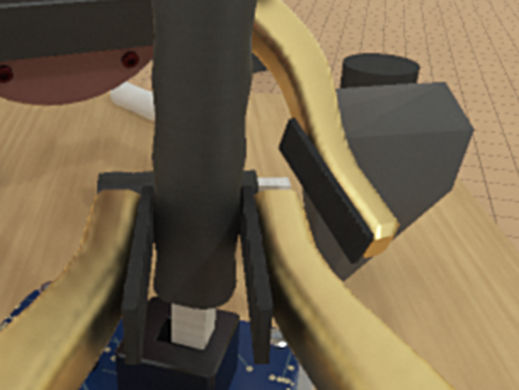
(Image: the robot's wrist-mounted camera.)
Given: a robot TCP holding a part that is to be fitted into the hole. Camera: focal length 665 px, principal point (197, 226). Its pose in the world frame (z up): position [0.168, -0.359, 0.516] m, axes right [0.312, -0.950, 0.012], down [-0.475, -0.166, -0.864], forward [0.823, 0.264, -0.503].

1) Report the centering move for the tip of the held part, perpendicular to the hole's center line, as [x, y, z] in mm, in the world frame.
[0.5, 2.8, 0.0]

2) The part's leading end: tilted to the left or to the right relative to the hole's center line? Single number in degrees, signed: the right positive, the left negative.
-1.0

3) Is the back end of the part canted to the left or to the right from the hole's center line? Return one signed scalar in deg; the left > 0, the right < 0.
-1.0

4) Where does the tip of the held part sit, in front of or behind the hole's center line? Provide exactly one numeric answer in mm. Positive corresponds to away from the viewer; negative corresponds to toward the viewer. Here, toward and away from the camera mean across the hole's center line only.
-1.4

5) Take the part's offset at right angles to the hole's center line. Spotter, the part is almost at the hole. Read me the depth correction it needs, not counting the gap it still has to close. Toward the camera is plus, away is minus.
-1.4 mm

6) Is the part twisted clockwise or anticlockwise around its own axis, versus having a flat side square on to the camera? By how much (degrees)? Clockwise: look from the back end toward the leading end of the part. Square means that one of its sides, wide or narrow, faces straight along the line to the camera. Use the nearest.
clockwise, 17.3°

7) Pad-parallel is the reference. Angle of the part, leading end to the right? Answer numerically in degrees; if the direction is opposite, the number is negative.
-1.7

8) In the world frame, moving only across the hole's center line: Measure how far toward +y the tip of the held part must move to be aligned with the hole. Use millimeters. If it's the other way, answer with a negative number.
2.8

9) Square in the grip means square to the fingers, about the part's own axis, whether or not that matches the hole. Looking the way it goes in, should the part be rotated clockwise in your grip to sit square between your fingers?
No

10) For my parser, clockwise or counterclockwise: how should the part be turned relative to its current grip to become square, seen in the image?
counterclockwise

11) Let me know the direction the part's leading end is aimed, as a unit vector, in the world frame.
[0.03, 0.03, -1.00]

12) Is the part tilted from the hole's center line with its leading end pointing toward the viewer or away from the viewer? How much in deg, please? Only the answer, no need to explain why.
away, 2.4°

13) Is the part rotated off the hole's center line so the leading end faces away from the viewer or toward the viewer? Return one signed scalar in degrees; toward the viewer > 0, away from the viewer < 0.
-2.4

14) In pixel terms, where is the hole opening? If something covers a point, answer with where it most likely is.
(179, 331)

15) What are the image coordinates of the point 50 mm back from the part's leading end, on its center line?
(202, 72)

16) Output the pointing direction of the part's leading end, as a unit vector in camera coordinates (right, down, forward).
[-0.03, 0.84, 0.54]

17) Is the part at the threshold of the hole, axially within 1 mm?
yes

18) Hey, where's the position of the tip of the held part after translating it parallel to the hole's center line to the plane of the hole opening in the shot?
(193, 336)

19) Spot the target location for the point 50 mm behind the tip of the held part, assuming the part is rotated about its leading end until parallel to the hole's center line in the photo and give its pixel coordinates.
(196, 67)
